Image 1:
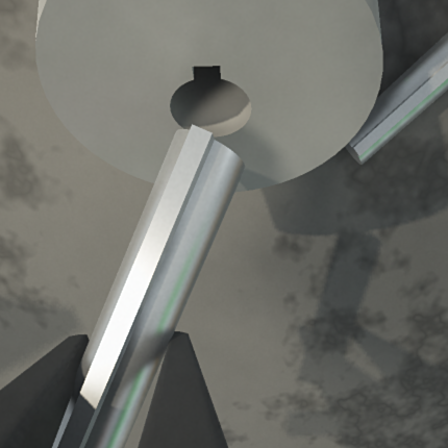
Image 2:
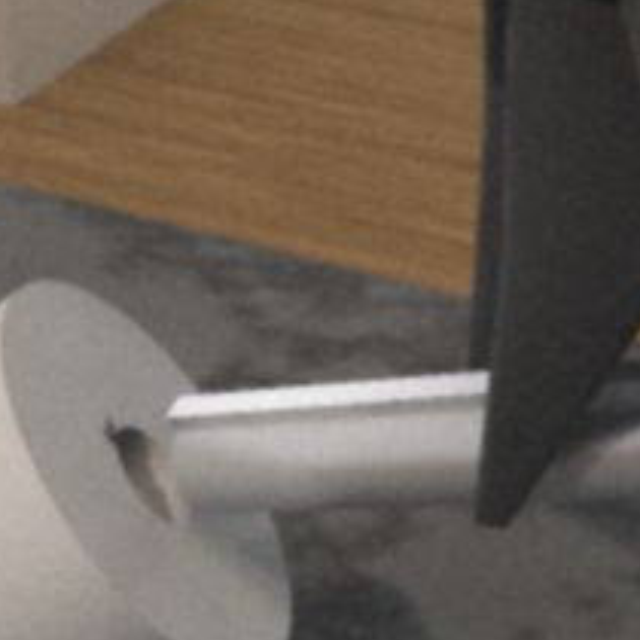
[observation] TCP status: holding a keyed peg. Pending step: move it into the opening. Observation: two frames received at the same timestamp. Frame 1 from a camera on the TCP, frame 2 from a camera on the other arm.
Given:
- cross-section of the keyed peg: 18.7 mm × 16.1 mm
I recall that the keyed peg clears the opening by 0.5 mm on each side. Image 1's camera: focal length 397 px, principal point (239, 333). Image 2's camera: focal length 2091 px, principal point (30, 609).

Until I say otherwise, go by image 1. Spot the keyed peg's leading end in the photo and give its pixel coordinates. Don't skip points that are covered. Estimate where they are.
(210, 151)
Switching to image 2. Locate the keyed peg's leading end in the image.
(205, 460)
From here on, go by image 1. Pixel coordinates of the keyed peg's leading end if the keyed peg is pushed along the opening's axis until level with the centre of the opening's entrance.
(210, 118)
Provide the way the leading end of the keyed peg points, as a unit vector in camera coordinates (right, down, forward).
[0.41, -0.91, -0.08]
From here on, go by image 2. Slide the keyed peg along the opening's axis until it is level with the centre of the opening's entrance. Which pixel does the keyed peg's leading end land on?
(163, 487)
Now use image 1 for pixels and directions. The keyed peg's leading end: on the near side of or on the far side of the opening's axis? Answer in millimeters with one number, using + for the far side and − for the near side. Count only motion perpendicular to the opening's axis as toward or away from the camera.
2
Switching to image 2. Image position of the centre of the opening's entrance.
(153, 475)
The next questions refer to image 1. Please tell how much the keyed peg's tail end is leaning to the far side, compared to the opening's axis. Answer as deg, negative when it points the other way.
17.2
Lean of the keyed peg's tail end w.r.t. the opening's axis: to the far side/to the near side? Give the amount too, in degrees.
far side, 17.2°
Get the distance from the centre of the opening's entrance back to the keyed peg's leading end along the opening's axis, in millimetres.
8 mm
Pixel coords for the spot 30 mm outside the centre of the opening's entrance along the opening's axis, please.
(212, 244)
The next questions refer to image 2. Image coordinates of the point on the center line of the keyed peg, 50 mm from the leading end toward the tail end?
(509, 442)
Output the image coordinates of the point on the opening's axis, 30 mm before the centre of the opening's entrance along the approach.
(315, 369)
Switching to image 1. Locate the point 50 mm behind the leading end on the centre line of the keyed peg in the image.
(121, 362)
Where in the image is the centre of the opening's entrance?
(210, 110)
